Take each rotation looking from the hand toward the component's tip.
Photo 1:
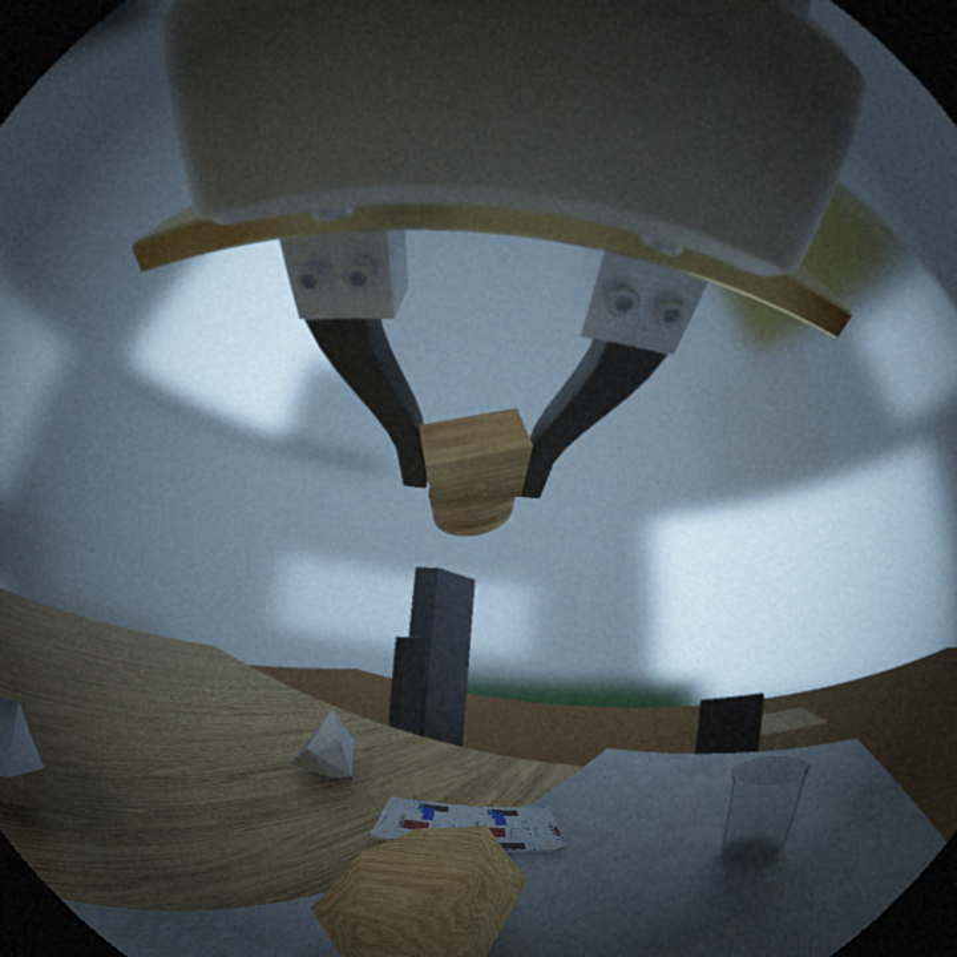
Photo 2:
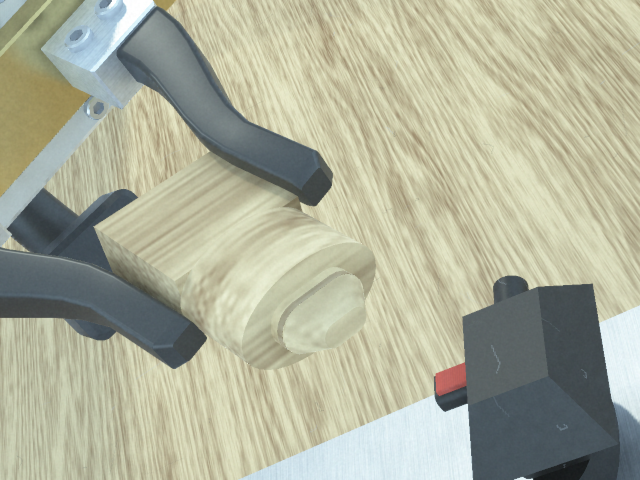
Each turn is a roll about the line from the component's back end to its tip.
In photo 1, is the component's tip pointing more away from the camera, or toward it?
Away

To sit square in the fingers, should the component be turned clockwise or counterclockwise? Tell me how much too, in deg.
Clockwise, 18 deg
